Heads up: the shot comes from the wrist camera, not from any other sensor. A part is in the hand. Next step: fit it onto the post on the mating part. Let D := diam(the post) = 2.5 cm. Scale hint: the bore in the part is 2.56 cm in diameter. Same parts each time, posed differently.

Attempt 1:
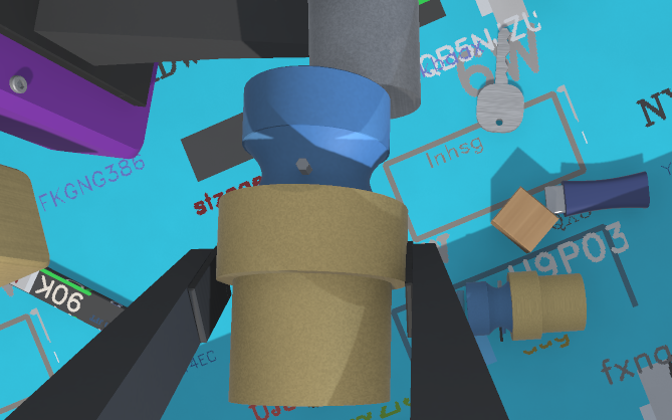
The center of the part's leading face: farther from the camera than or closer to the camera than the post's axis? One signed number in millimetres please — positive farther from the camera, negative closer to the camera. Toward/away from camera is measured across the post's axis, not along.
-13.8
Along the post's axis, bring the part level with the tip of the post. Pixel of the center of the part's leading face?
(318, 79)
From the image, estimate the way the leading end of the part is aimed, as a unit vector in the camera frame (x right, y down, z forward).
[0.01, -1.00, 0.09]

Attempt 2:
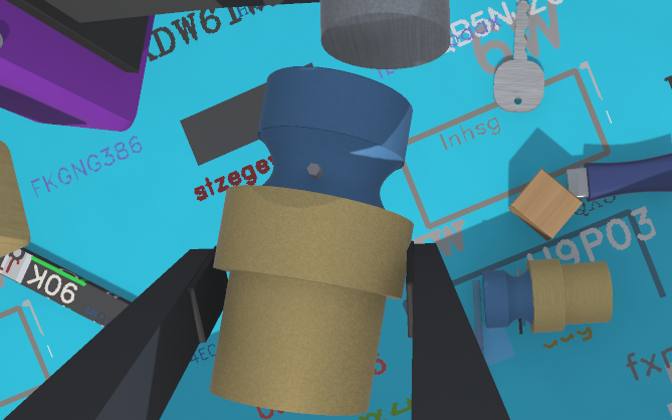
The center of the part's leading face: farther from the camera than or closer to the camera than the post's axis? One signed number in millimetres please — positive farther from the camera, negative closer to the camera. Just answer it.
5.1
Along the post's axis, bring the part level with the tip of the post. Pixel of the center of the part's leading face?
(340, 54)
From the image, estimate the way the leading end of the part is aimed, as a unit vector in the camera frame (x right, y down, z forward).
[0.16, -0.99, 0.04]

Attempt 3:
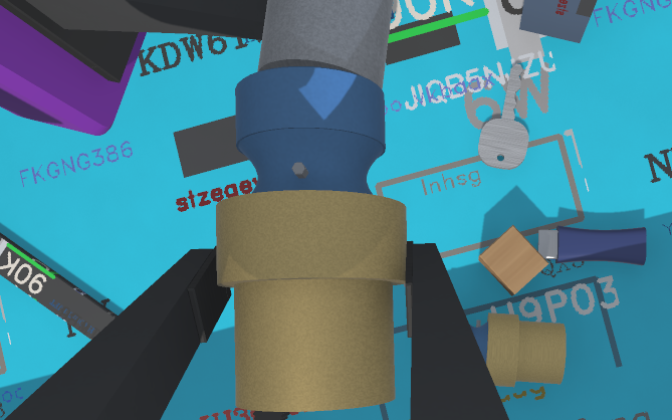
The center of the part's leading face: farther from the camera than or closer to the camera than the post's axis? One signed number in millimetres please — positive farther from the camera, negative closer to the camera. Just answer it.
-1.8
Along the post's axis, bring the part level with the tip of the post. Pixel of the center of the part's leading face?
(312, 84)
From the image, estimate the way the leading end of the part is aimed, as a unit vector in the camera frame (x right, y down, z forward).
[-0.02, -1.00, 0.03]

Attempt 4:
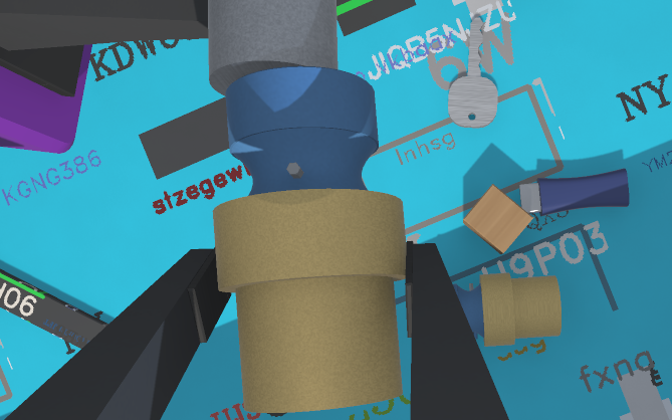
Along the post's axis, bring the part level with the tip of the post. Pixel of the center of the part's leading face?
(301, 86)
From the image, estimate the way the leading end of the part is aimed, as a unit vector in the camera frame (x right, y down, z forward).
[-0.08, -1.00, 0.03]
